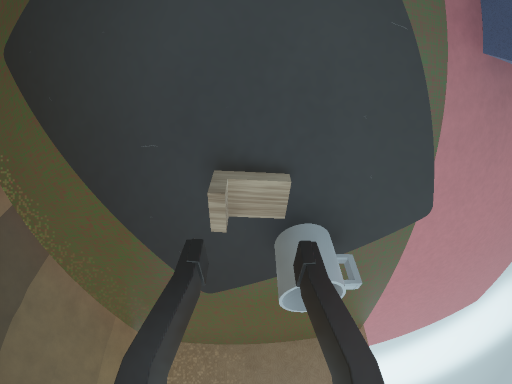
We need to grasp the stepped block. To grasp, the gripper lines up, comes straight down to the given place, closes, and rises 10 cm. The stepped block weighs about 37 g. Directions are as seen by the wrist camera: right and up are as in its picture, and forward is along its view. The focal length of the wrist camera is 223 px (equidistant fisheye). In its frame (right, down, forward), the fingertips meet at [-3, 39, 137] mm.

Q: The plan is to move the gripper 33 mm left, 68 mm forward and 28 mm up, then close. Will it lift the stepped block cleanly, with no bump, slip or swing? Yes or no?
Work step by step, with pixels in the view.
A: Open fingertips: [188, 203] and [248, 204]
Their height above the table: 23 mm
Way in: clear.
The fingers overlap it by 14 mm from their tips.
Width at the pads: 14 mm
Once gripped, the pads press on it head-on.
Weight: about 37 g
Center of mass: [243, 197], 22 mm horizontally from the middle of where it's gripped
The pads can hold that.
Answer: Yes

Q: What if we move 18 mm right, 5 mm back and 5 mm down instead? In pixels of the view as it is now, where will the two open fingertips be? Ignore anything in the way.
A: [234, 263] and [324, 262]

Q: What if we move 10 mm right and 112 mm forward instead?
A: [236, 226] and [287, 226]

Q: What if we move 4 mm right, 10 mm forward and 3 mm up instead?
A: [215, 244] and [299, 245]
